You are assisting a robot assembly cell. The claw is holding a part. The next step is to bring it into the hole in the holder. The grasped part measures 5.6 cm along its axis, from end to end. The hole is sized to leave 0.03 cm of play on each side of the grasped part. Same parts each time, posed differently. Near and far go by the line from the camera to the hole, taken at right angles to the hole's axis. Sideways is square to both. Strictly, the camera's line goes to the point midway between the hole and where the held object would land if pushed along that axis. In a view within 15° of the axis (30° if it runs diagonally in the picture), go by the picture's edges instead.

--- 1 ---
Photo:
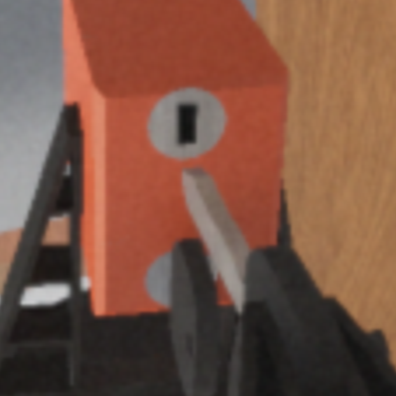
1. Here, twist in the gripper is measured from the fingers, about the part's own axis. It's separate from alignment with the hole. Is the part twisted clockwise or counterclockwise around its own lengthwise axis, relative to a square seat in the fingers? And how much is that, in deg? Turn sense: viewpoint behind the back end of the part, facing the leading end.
counterclockwise, 5°
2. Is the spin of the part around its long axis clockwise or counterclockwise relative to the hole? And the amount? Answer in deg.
counterclockwise, 2°
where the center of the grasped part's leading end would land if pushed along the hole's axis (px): [172, 126]

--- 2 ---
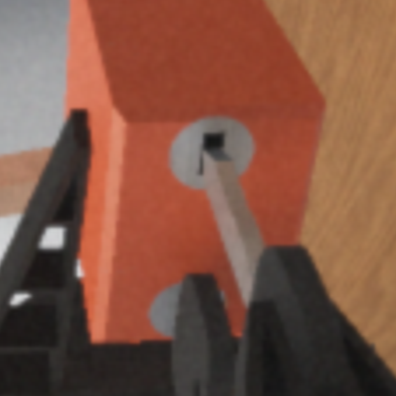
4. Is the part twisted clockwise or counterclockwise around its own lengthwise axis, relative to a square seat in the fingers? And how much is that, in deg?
0°
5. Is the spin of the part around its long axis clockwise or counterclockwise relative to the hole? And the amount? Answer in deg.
0°
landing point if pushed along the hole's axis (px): [211, 153]

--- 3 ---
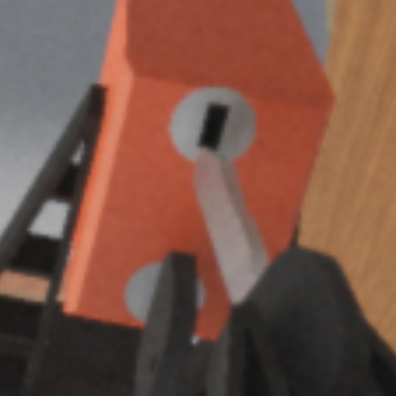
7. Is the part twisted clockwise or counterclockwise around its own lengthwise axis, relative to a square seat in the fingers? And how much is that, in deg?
clockwise, 24°
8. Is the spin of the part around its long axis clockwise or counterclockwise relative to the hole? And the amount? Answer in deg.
clockwise, 16°
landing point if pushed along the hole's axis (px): [207, 148]

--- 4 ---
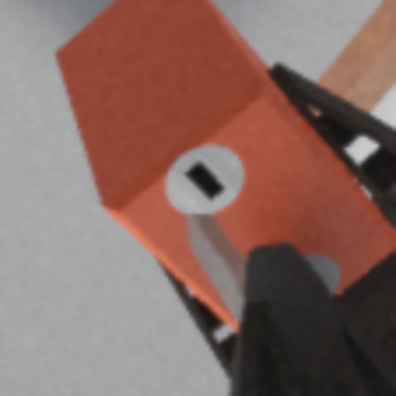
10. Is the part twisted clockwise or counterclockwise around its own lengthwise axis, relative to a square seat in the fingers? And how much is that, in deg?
counterclockwise, 5°
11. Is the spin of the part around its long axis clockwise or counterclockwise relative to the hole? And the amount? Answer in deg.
clockwise, 38°
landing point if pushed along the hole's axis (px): [181, 190]
